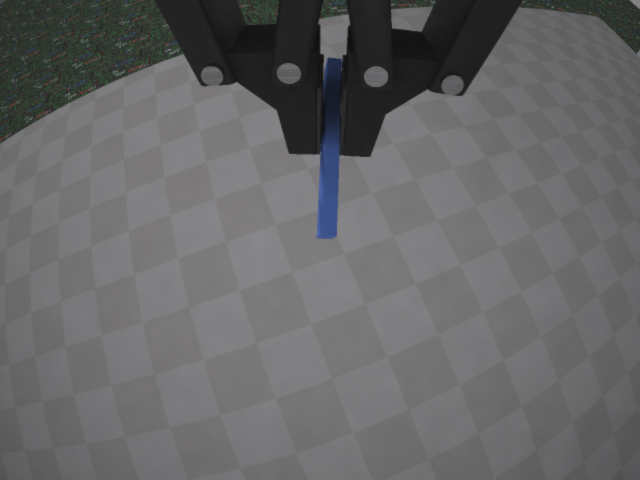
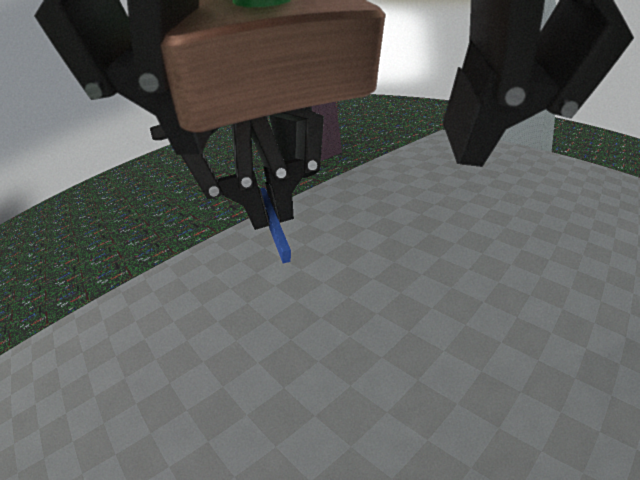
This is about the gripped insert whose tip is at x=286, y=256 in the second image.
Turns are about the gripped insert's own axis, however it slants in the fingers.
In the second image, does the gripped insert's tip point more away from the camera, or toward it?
toward
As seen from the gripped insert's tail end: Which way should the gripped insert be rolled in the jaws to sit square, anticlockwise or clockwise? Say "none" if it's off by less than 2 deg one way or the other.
clockwise
